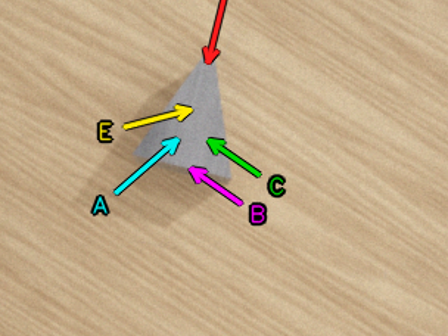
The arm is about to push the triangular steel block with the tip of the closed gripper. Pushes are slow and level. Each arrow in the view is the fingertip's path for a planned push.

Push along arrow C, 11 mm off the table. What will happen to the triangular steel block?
It slides, and turns clockwise by about 20° (seen from above).
